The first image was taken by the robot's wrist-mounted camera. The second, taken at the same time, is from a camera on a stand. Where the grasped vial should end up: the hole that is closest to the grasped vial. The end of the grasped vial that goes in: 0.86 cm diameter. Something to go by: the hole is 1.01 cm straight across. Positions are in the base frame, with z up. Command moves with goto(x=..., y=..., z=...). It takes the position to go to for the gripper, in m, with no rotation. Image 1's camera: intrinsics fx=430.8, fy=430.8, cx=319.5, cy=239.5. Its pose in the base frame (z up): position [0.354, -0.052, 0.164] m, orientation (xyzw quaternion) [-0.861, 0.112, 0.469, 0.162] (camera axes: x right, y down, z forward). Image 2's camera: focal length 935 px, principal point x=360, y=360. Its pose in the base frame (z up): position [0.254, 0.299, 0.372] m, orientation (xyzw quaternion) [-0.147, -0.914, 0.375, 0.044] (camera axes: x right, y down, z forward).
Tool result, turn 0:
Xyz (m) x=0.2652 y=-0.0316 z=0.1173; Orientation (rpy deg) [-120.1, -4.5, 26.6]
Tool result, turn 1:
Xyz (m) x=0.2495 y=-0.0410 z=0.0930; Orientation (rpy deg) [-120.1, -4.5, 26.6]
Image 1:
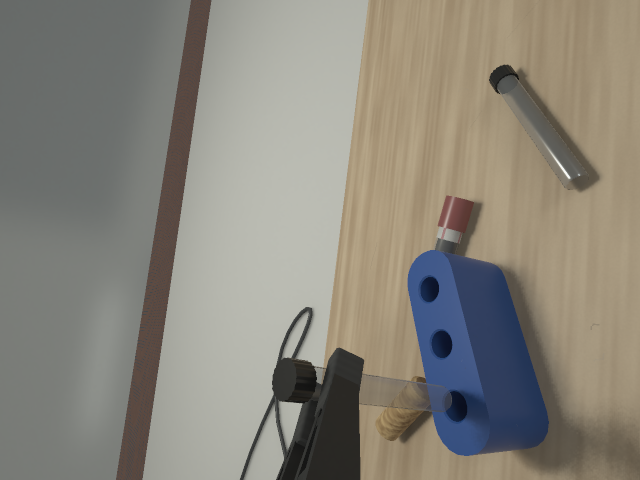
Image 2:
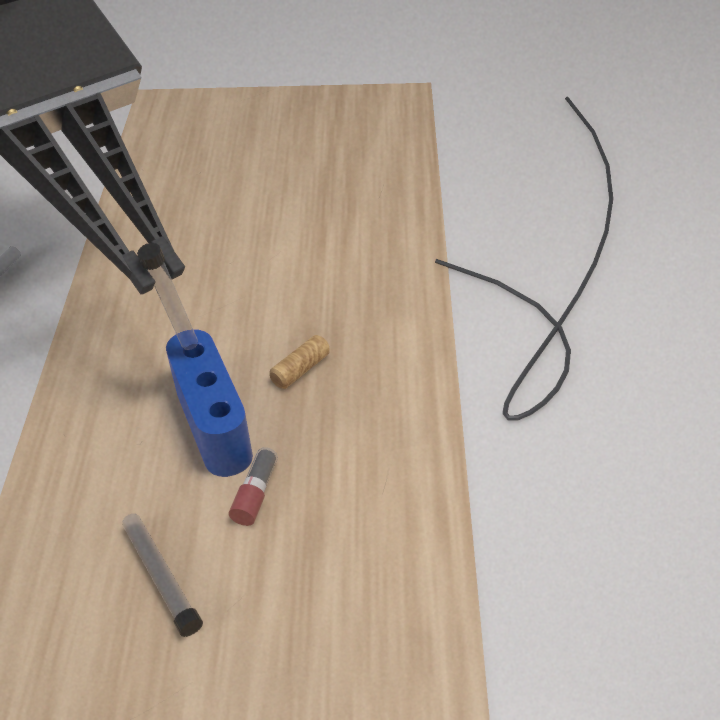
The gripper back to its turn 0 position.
goto(x=0.2652, y=-0.0316, z=0.1173)
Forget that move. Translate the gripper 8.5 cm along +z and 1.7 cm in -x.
goto(x=0.2325, y=-0.0410, z=0.1780)
